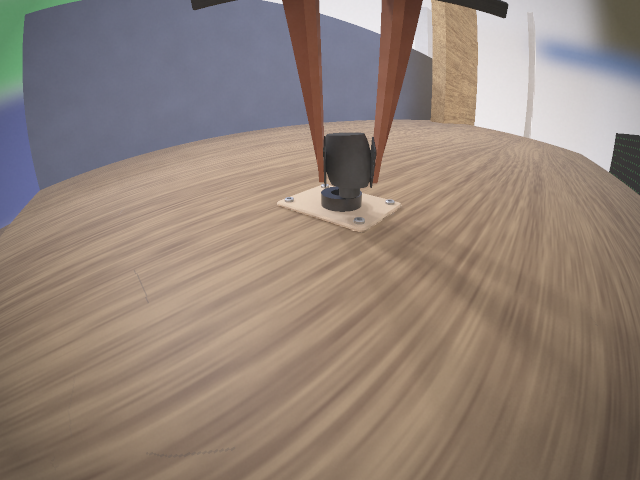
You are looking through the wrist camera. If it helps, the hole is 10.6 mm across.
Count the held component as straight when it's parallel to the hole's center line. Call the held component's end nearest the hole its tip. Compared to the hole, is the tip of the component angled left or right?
Right.

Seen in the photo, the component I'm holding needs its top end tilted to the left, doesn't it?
No

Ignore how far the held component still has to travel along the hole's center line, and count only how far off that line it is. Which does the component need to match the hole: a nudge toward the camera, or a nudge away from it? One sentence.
It needs a nudge away from the camera.

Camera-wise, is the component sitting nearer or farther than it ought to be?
nearer

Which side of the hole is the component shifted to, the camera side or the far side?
The camera side, 6.5 mm.

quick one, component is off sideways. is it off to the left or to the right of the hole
to the right

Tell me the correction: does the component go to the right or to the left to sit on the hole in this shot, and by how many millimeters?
To the left, 4.0 millimeters

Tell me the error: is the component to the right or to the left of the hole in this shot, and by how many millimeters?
To the right, 4.0 millimeters
